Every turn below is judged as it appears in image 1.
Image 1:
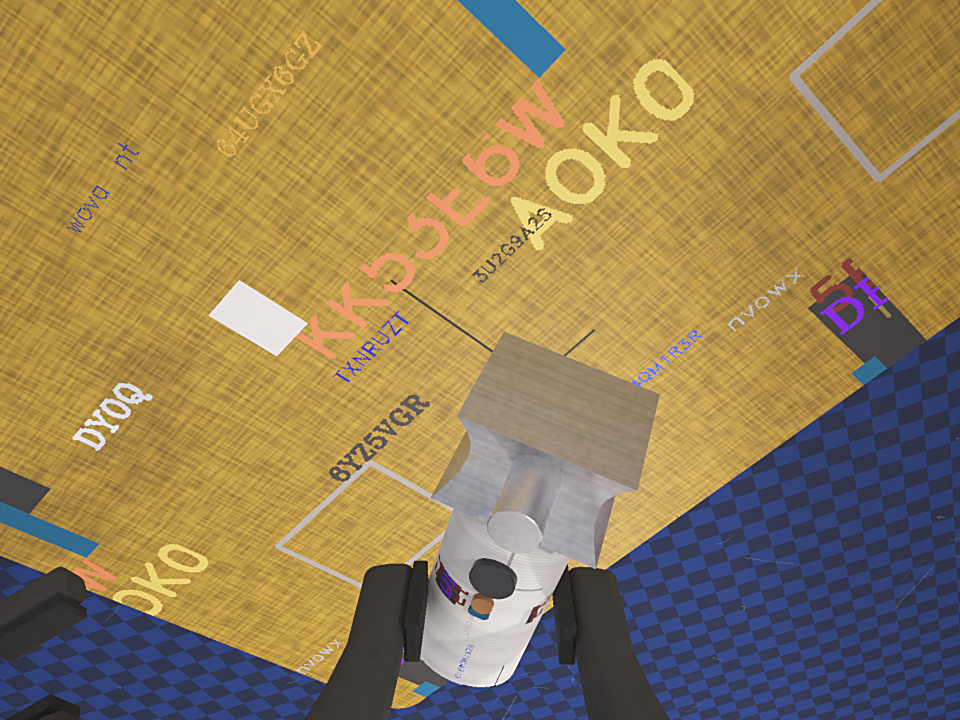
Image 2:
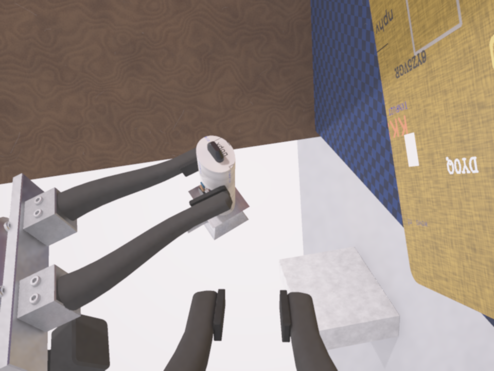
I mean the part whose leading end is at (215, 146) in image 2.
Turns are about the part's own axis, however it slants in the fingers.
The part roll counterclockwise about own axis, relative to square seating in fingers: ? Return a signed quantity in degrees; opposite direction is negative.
-17

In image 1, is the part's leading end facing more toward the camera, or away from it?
Away
